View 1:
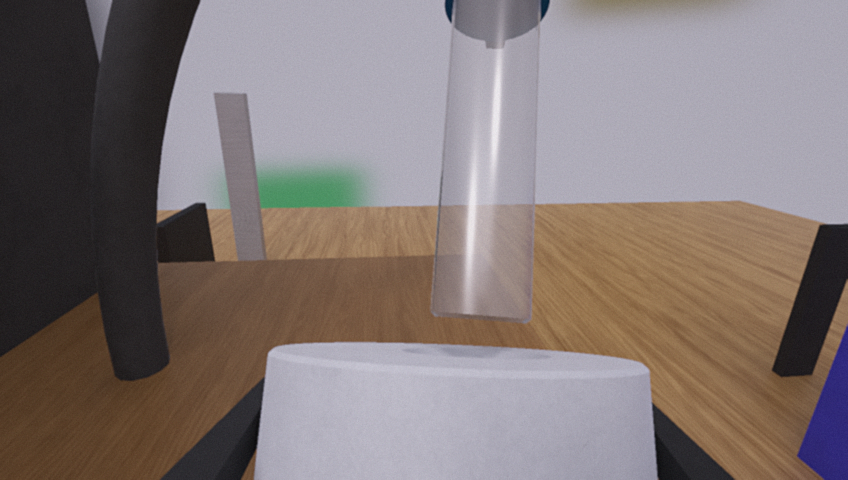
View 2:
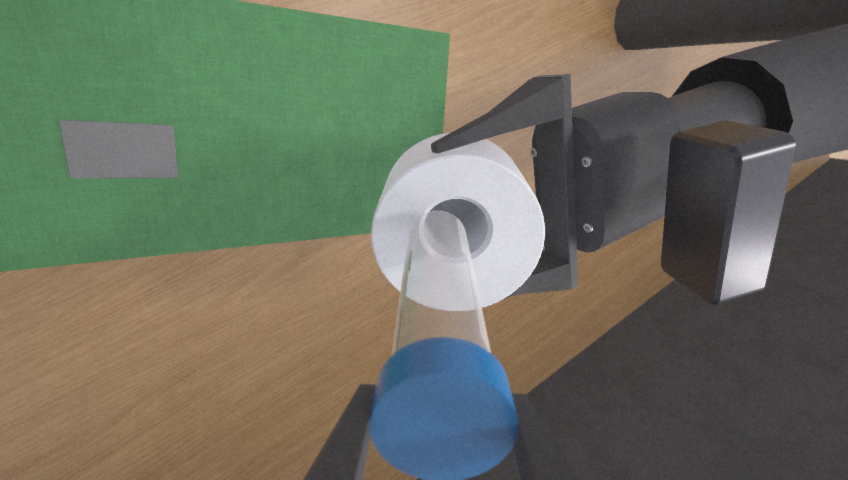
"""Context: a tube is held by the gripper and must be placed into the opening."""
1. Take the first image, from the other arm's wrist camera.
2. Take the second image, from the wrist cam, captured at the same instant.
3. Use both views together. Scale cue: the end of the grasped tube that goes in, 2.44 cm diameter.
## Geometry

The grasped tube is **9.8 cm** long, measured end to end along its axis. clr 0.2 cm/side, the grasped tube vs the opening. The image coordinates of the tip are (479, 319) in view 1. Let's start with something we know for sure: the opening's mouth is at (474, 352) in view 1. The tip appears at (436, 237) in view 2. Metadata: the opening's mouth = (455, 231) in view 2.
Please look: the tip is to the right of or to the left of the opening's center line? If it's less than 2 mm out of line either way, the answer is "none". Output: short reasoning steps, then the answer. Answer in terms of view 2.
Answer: Tip at (436, 237), opening at (455, 231)
Gap along the axis ≈ 7.3 mm
Pushed straight in, it lands at (437, 229)
Its miss has a component of 18.6 px left
Scale that way ≈ 2.3 px/mm
Offset = 18.6 / 2.3 = 8.1 mm
Final answer: Left
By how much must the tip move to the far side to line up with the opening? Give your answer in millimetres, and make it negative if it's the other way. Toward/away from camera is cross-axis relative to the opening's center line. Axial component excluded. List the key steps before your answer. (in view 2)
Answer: View 2: tip at (436, 237), opening at (455, 231)
View 1: tip at (479, 319), opening at (474, 352)
Let g be the gap along the axis, d the offset away from view 2's camera, and s the offset to the right in view 2
s ≈ -8.1 mm
In view 2 it looks 1.8 mm out along the axis: 0.42 g + 0.91 d + 0.05 s = 1.8
In view 1 it looks 7.8 mm out along the axis: 1.0 g - 0.06 s = 7.8
Solving: g = 7.3 mm, d = -1.0 mm
Final answer: 1.0
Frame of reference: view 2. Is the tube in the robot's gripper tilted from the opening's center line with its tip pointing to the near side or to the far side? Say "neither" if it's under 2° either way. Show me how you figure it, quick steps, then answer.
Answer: Tip at (436, 237)
50 mm back along its center line: (439, 301)
If it were straight, that would be at (436, 307)
The difference has a component of 5.9 px to the near side
At about 2.7 px/mm, that's 5.9 / 2.7 = 2.2 mm
Its tail end leans asin(2.2 / 50) = 3° that way, so its tip points to the far side
Final answer: Far side
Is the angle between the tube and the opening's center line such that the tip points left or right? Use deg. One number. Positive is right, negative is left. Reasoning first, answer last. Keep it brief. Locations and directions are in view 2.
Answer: Tip at (436, 237)
50 mm back along its center line: (439, 301)
If it were straight, that would be at (436, 307)
The difference has a component of 3.1 px right
At about 3.25 px/mm, that's 3.1 / 3.25 = 1.0 mm
Its tail end leans asin(1.0 / 50) = 1° that way, so its tip points left
Final answer: -1
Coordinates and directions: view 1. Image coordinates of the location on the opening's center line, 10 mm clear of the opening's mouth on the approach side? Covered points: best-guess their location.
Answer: (475, 306)
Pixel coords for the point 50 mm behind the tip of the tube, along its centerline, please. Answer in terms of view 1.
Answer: (489, 129)
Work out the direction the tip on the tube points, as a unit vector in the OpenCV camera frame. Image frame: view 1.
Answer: [-0.08, 0.98, -0.18]
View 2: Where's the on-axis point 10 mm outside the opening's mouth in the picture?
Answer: (456, 241)
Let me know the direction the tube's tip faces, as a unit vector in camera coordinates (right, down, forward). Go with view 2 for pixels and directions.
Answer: [0.02, -0.40, 0.92]
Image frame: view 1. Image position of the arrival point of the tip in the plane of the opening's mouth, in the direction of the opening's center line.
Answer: (479, 350)
